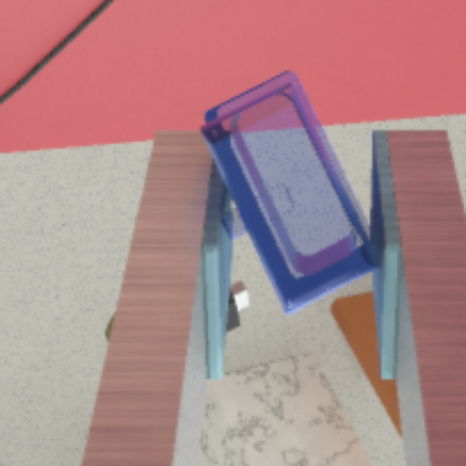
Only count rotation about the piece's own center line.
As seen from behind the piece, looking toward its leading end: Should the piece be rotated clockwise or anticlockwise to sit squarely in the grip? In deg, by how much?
26 deg clockwise
